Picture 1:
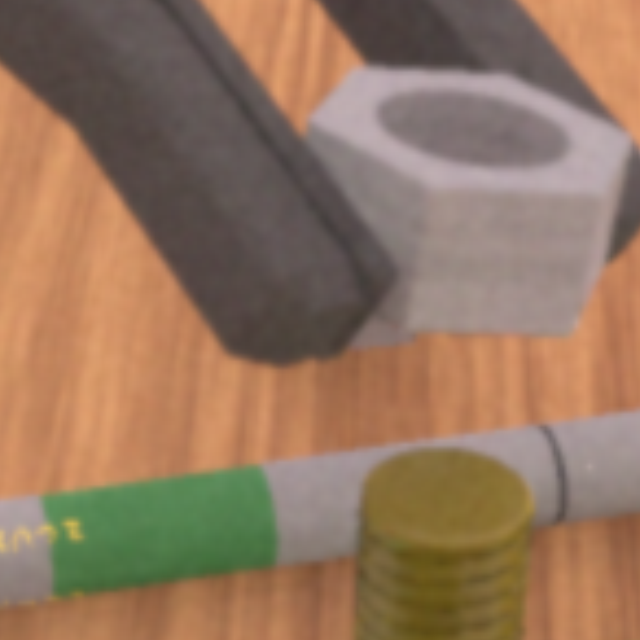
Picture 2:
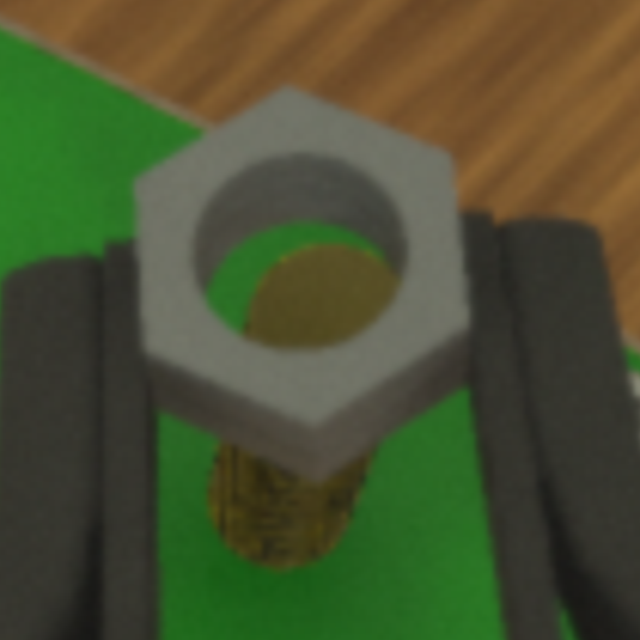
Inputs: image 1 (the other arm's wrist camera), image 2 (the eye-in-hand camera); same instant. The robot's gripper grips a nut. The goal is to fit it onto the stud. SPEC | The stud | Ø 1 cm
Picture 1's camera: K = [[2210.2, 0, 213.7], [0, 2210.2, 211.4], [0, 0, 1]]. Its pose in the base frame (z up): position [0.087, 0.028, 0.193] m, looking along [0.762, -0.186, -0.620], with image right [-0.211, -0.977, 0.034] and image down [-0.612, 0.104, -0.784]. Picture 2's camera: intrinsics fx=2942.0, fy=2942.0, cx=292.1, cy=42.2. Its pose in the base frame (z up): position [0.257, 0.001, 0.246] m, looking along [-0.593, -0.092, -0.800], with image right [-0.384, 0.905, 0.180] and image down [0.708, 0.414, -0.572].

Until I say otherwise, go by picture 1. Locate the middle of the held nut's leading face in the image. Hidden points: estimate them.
(445, 268)
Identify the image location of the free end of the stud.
(446, 490)
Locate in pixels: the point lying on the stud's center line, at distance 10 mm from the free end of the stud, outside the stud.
(455, 335)
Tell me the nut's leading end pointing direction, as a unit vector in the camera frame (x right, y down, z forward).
[-0.13, 0.90, 0.42]
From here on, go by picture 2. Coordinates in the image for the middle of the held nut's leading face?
(305, 316)
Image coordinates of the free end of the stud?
(333, 321)
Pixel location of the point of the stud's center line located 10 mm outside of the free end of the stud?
(353, 258)
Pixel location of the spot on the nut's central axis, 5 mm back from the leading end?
(302, 278)
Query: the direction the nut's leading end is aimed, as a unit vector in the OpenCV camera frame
[0.04, 0.47, 0.88]
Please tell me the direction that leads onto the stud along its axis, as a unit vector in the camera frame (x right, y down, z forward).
[-0.09, 0.42, 0.90]
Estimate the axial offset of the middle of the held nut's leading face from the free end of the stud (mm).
11.6
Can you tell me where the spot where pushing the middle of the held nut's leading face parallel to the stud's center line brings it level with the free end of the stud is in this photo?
(285, 386)
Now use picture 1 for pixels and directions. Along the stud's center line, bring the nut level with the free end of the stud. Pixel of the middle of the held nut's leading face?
(436, 444)
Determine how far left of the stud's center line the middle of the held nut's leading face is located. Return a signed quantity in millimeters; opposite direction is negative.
0.7
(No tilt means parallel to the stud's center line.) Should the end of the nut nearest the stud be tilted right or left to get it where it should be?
right
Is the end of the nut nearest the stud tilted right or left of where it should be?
left
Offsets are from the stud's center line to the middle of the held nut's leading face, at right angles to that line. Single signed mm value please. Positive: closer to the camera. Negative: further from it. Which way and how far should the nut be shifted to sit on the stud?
4.7
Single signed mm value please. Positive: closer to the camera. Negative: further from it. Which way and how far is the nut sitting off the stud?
-4.7
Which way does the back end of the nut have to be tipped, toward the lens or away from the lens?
Toward the lens
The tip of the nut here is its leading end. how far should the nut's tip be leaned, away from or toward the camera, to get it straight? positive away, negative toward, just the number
+3°
